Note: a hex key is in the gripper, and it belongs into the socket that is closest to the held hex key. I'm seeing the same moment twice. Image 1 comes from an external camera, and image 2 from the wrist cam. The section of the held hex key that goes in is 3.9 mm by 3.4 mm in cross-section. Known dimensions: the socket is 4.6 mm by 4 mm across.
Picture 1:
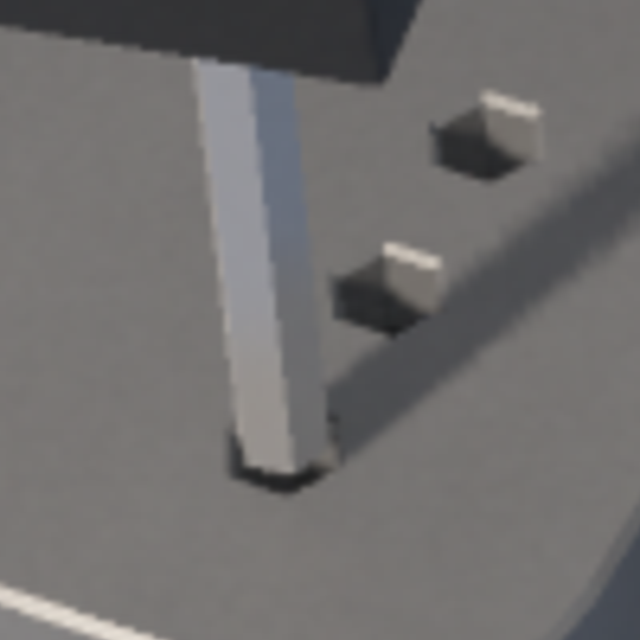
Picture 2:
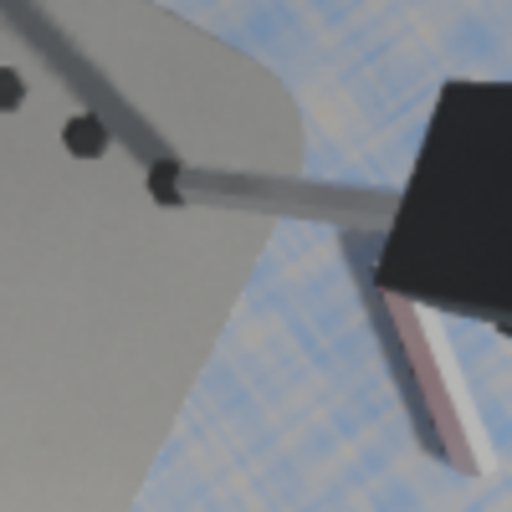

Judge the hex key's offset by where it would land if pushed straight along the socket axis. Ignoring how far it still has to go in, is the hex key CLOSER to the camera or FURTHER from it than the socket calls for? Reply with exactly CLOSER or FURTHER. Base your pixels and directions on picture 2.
FURTHER
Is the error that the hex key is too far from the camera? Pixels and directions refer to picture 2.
Yes
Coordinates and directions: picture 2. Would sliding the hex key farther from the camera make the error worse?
Yes
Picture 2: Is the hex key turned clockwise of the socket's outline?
No.
